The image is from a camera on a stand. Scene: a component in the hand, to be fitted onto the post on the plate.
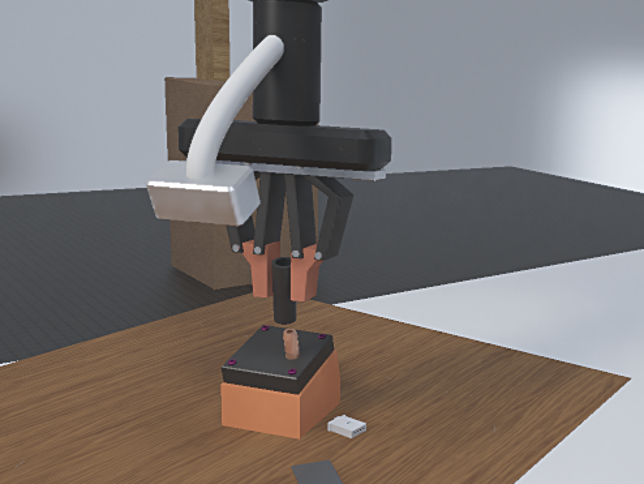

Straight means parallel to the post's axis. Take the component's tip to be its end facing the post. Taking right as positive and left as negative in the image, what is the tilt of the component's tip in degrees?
-5°

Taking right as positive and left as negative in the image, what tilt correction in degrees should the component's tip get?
5°

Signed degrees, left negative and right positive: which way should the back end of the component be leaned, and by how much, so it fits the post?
-5°

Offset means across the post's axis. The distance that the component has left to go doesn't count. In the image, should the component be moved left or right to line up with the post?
Right

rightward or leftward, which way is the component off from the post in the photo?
leftward

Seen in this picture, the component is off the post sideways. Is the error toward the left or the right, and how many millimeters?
Toward the left, 2 mm

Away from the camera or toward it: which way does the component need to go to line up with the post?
away

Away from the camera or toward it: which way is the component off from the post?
toward
